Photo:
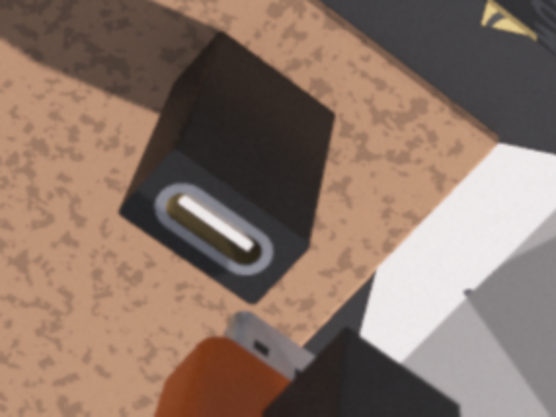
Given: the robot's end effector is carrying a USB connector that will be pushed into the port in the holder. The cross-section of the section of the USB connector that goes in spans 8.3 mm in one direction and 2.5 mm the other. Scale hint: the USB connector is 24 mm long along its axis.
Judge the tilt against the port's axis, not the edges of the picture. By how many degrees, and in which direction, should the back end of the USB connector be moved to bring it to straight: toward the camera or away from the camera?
3.4°, away from the camera
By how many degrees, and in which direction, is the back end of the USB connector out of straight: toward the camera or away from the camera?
3.4°, toward the camera
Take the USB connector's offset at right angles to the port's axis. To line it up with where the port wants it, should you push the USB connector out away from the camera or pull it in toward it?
Pull in
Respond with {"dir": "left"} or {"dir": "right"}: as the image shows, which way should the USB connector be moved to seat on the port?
{"dir": "left"}
